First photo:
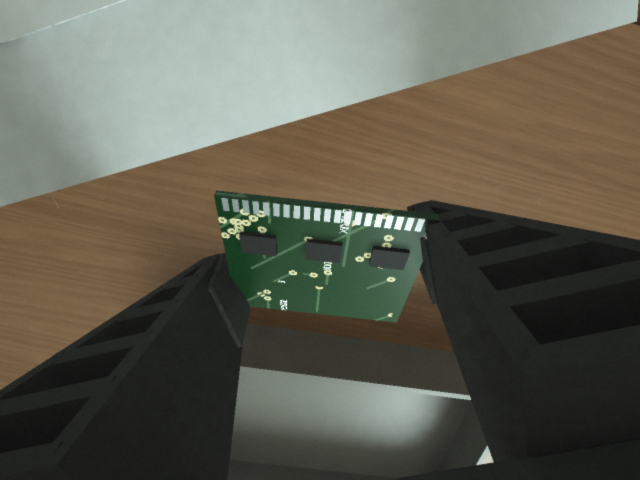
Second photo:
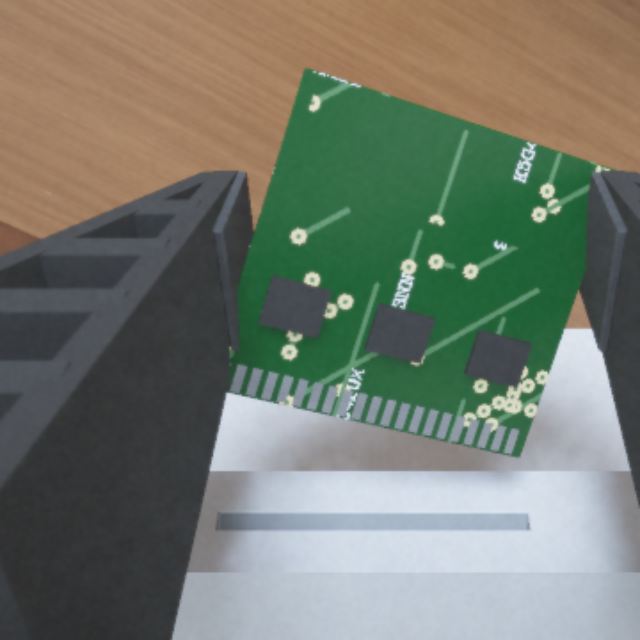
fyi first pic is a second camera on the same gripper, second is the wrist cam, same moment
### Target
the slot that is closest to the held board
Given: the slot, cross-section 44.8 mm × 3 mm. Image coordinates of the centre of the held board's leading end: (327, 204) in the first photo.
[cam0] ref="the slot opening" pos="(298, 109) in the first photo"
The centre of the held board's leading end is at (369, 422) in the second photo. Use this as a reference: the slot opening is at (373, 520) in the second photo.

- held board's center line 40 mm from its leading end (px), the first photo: (316, 308)
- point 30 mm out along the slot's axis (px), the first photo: (342, 255)
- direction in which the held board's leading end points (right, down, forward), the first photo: [0.06, -0.62, -0.78]
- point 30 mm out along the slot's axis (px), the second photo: (367, 359)
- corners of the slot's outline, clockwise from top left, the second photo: (219, 511), (527, 511), (530, 529), (214, 529)
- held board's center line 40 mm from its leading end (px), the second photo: (464, 134)
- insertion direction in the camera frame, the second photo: [0.00, 0.88, 0.48]
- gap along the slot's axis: 18.6 mm
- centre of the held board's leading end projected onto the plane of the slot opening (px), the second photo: (373, 516)
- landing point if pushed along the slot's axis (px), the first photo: (298, 108)

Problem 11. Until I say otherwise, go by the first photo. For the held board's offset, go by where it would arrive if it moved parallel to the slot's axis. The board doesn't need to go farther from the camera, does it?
No, it doesn't.

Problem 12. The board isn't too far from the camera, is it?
Yes, it is.

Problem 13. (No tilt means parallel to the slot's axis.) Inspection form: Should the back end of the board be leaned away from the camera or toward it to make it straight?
The back end should be leaned 25.2° toward the camera.

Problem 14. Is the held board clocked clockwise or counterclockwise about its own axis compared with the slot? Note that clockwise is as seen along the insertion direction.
counterclockwise

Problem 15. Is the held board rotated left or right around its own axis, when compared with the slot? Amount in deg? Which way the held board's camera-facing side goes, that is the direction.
left, 7.8 degrees

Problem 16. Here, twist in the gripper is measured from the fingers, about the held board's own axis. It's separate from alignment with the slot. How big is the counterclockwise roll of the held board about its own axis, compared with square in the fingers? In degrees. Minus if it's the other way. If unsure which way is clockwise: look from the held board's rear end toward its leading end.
11.6

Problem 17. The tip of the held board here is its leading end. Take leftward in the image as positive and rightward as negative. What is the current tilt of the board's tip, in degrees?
-15.4°

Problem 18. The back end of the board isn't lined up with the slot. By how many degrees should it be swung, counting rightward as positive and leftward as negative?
+15.4°

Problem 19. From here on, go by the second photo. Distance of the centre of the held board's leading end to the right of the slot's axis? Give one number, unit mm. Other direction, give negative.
0.1
